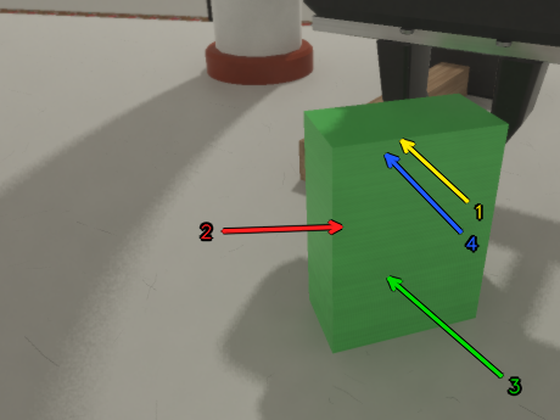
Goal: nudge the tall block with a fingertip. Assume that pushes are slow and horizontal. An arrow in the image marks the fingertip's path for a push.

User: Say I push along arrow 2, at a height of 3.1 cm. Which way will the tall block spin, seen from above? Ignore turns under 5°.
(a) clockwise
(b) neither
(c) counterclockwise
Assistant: a

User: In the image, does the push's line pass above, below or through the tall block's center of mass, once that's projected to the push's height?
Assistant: Above it

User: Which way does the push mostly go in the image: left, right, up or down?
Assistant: right

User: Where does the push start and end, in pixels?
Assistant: From [223, 231] to [340, 226]
